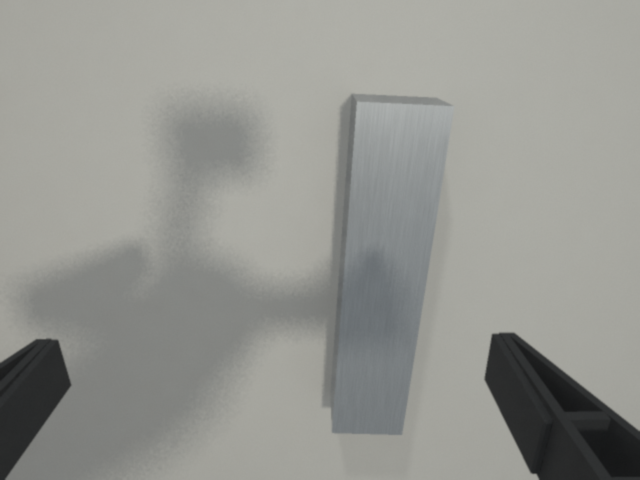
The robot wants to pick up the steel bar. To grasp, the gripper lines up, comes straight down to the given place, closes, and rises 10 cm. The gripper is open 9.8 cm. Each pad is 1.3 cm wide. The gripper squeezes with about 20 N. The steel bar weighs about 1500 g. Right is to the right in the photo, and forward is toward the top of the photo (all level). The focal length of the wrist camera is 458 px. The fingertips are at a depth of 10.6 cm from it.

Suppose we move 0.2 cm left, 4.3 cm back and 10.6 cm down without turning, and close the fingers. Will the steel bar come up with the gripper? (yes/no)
no

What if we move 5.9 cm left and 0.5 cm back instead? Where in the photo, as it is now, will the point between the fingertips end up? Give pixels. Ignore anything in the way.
(25, 378)

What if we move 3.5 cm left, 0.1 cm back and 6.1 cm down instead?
(192, 252)

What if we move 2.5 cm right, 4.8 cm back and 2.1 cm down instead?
(366, 440)

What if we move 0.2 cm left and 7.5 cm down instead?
(287, 233)
